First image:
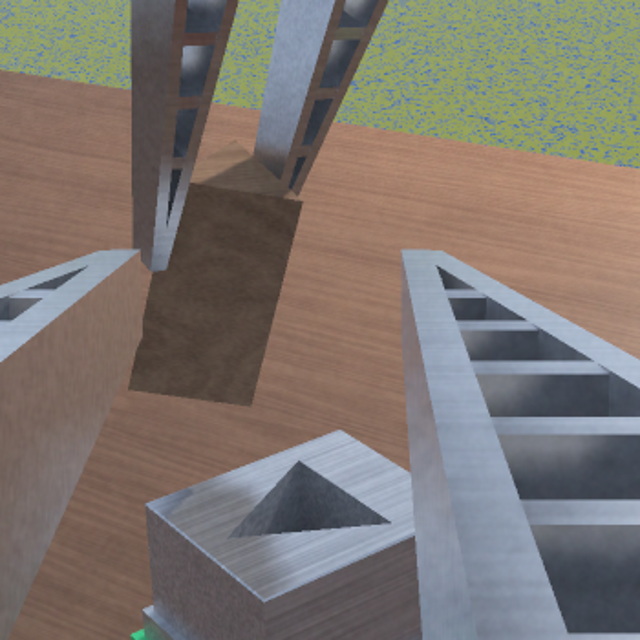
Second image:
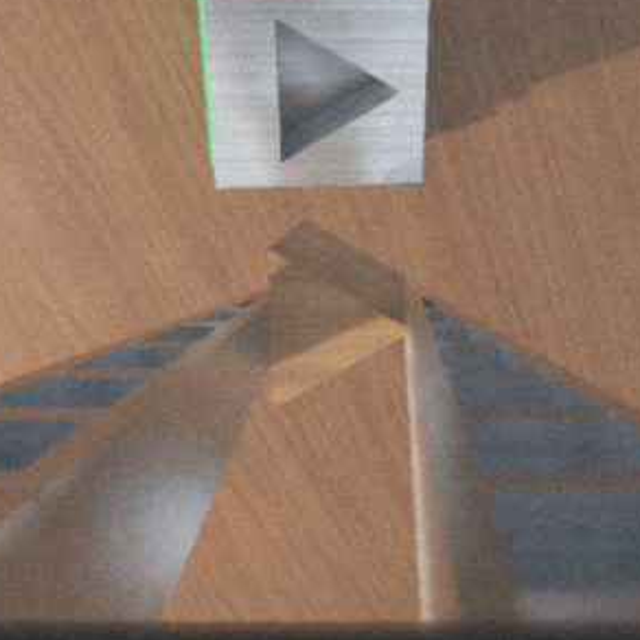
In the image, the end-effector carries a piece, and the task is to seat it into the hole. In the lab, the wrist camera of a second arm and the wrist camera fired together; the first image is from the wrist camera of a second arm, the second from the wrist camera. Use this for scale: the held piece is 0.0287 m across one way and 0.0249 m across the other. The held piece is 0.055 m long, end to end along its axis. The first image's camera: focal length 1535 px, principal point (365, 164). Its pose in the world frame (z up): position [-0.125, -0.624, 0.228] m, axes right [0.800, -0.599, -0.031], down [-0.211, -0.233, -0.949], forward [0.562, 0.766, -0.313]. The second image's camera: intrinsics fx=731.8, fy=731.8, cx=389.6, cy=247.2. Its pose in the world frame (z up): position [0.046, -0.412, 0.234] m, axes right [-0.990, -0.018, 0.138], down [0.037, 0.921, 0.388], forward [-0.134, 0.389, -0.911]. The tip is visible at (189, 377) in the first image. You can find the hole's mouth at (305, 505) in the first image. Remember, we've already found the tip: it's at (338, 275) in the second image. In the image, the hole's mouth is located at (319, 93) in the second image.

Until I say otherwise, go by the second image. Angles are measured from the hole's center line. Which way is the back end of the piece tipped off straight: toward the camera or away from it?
The back end is tipped toward the camera.

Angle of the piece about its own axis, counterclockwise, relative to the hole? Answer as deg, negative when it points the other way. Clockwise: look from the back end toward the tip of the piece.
0.0

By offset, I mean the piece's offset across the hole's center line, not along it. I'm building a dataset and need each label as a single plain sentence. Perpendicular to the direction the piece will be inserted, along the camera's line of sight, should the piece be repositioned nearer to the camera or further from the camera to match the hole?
It should be repositioned nearer to the camera.

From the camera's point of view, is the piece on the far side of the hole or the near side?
The far side

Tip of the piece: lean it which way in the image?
Left

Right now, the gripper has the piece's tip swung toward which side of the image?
Right
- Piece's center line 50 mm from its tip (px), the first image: (232, 193)
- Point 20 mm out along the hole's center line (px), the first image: (301, 423)
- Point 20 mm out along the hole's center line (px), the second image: (324, 110)
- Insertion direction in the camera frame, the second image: [-0.14, -0.39, 0.91]
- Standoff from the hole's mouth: 0.016 m
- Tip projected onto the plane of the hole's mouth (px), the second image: (334, 250)
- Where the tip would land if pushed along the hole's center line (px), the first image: (194, 438)

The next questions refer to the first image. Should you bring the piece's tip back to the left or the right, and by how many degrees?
The right, 14.6°

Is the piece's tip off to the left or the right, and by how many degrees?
The left, 14.6°

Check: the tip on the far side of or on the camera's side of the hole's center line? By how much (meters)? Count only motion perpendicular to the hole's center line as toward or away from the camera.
Far side, 0.035 m

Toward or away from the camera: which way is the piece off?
Away from the camera
